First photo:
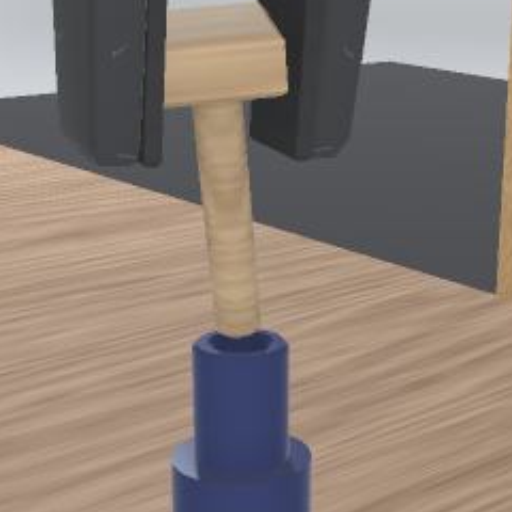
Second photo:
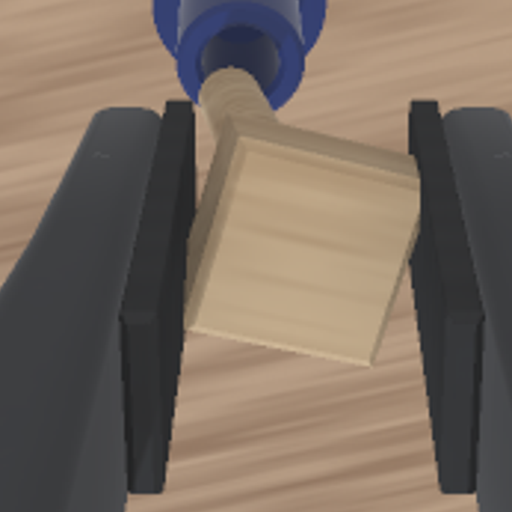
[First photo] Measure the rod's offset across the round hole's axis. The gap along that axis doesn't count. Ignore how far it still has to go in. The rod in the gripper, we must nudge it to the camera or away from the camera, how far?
To the camera, 2.1 mm.
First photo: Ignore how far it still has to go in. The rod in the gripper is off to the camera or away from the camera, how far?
Away from the camera, 2.1 mm.
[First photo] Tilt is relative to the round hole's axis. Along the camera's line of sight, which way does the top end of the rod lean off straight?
Toward the camera
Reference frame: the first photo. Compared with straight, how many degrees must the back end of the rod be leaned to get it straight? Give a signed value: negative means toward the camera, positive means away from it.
+10°
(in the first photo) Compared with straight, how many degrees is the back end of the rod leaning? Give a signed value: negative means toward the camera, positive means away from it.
-10°
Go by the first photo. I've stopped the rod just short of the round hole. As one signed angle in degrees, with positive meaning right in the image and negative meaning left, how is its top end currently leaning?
-4°
